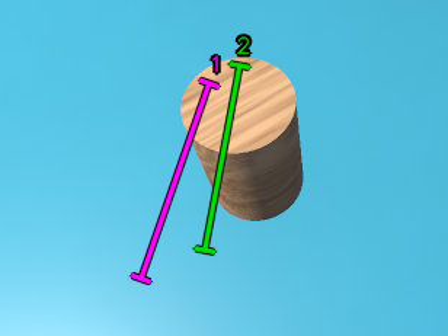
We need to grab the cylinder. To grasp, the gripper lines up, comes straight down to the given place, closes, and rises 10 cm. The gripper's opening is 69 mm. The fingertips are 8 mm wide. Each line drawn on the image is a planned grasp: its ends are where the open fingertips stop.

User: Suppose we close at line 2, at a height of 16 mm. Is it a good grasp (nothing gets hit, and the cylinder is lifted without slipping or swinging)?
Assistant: Yes
